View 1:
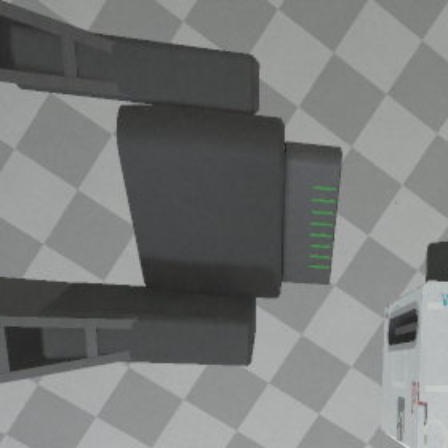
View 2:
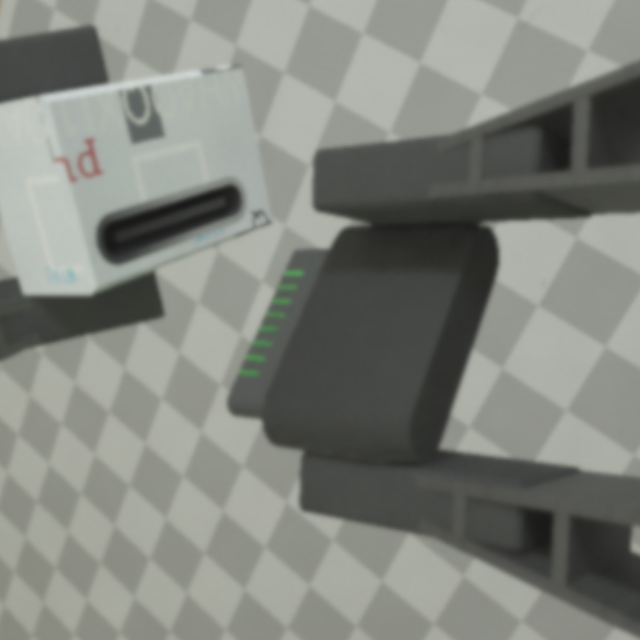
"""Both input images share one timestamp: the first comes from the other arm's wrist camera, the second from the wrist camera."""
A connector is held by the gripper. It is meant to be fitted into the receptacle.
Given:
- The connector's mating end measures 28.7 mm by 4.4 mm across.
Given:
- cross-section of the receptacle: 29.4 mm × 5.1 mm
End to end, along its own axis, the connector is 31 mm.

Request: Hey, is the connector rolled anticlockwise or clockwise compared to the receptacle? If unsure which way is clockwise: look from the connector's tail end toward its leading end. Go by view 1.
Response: Anticlockwise
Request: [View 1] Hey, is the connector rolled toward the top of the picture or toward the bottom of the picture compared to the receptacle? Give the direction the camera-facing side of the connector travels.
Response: Up
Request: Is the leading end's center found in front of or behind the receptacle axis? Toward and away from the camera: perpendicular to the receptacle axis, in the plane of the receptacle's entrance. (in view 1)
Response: Behind
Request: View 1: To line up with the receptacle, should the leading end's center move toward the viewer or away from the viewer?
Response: Toward
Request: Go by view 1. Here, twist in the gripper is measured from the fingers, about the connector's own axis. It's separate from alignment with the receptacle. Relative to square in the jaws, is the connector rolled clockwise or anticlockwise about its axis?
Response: Clockwise
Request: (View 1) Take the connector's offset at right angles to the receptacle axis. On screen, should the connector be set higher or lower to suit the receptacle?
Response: lower
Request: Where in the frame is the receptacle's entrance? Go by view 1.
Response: [401, 328]
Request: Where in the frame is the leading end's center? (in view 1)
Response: [334, 222]
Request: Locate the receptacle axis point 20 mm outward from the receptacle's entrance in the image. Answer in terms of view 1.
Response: [282, 323]
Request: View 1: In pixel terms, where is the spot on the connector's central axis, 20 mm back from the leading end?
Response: [211, 211]
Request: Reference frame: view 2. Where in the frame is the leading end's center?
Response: [268, 329]
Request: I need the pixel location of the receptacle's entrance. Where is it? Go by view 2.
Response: [178, 217]
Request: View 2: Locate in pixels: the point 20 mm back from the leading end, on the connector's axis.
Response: [381, 334]
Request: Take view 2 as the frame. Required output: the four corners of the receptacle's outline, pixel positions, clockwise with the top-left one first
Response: [99, 224], [237, 180], [243, 212], [108, 261]
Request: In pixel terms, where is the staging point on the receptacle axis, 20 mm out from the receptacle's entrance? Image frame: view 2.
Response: [282, 211]
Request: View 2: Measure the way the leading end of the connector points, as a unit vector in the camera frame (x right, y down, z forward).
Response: [-0.80, -0.05, 0.60]
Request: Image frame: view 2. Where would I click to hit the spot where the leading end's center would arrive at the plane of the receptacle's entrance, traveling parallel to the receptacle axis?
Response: [209, 327]
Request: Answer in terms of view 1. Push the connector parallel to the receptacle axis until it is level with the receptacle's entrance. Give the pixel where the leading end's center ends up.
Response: [403, 227]
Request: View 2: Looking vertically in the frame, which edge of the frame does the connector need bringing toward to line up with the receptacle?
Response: The top edge
